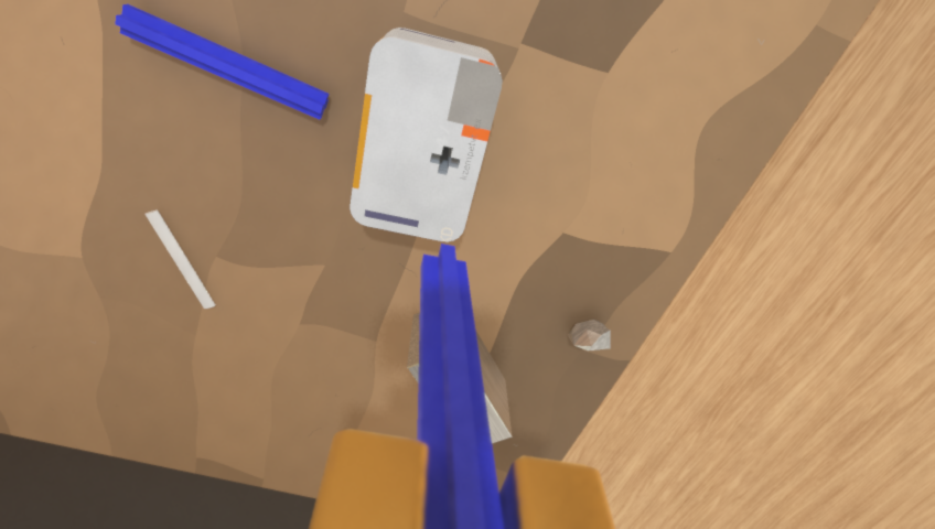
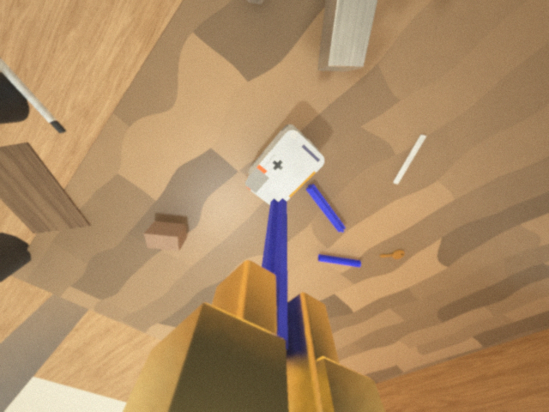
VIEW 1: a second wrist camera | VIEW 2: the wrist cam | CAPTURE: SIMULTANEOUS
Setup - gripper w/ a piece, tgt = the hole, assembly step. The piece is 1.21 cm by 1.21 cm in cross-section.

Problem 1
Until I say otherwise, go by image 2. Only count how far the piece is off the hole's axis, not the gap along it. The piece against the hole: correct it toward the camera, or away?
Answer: away
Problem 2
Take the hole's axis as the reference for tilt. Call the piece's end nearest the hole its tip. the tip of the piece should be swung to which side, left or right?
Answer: left
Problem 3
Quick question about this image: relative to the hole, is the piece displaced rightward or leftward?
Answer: It's displaced leftward.
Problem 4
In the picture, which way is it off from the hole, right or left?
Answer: left
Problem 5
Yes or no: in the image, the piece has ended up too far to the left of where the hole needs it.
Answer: Yes
